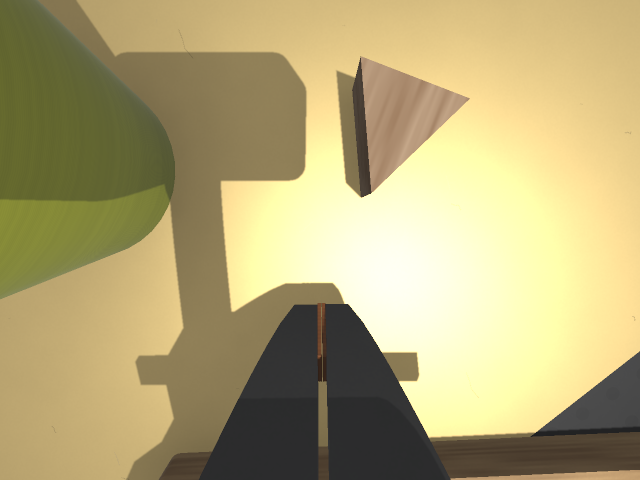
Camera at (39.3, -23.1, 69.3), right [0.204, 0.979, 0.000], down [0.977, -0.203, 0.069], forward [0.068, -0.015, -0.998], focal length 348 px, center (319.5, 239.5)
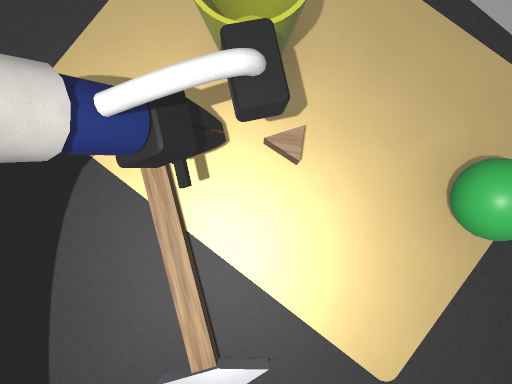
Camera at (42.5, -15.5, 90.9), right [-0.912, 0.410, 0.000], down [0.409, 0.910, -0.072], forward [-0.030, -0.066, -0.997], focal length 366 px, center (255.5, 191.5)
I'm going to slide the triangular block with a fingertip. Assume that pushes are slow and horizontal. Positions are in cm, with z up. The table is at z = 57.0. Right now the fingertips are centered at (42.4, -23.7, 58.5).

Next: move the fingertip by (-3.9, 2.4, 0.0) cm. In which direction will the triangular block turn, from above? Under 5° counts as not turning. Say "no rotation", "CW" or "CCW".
no rotation
